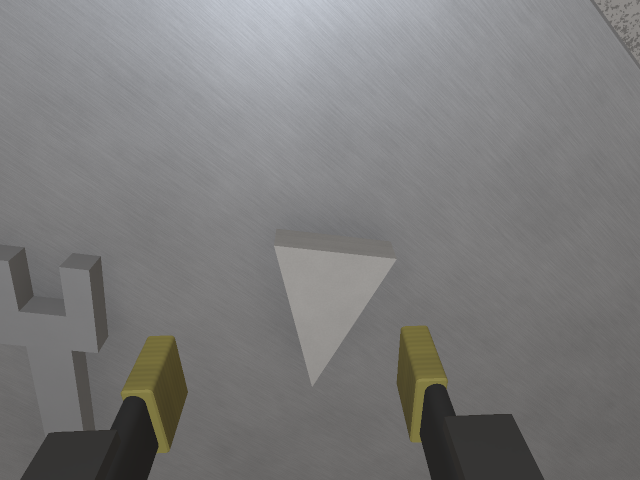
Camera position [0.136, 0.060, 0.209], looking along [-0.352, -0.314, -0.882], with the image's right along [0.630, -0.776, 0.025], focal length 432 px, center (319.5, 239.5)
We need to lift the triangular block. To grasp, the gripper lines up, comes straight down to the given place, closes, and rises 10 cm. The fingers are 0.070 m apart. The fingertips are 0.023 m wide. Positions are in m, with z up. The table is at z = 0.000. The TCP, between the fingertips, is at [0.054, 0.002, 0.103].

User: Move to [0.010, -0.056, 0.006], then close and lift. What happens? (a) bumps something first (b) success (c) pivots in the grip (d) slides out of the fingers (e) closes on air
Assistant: b

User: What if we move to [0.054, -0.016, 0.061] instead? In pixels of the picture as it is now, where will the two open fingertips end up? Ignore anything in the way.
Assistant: [245, 311] and [410, 304]

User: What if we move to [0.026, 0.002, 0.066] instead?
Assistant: [170, 338] and [336, 332]
